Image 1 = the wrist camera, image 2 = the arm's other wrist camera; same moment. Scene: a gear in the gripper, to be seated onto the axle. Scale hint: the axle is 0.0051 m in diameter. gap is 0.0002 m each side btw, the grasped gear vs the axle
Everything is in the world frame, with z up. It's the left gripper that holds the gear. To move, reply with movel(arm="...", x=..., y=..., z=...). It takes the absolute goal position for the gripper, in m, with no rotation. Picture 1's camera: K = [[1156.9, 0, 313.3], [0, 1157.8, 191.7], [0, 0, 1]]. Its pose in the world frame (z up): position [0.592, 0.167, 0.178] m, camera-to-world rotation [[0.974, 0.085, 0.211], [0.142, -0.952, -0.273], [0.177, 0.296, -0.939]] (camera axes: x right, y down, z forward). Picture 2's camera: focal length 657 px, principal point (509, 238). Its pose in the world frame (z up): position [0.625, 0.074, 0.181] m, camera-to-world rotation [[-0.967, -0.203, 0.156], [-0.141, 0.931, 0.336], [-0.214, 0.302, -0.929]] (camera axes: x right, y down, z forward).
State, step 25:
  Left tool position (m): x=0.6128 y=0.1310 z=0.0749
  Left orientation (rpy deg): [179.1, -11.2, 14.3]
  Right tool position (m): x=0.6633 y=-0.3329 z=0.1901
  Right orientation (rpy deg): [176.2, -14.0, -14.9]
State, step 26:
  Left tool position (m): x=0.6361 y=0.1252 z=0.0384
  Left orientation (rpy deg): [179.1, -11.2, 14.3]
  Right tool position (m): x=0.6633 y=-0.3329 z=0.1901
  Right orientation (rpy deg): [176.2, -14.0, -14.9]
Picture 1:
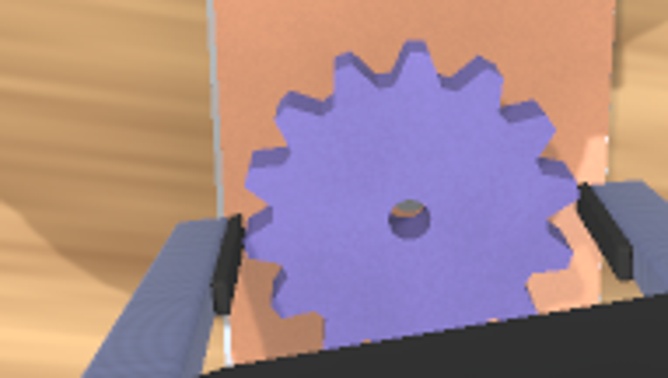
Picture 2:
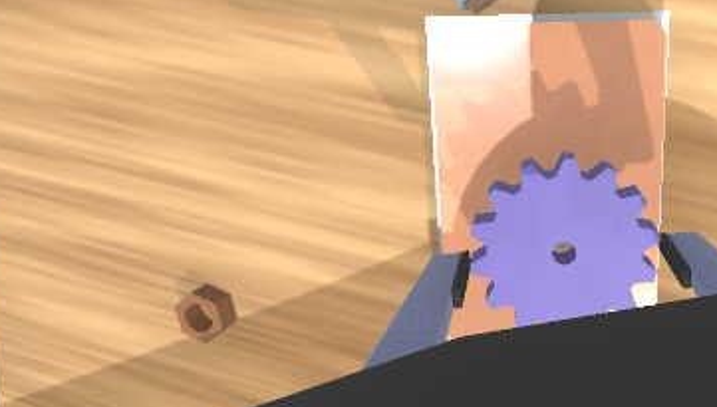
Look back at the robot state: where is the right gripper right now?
x=0.6633 y=-0.3329 z=0.1901
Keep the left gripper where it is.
movel(arm="left", x=0.6361, y=0.1252, z=0.0384)
